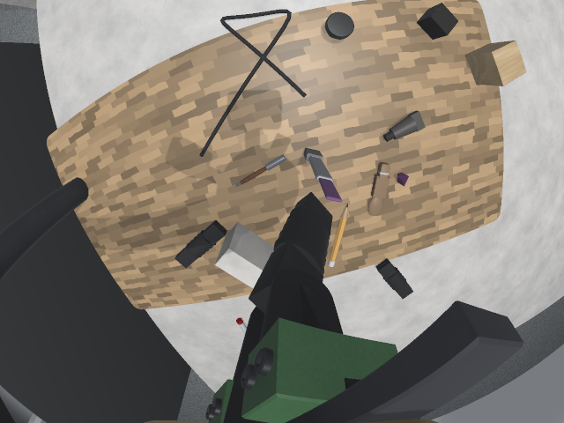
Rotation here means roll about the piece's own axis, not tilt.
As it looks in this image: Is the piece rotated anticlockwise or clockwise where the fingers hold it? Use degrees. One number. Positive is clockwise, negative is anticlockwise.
21
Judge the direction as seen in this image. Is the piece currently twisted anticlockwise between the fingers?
No
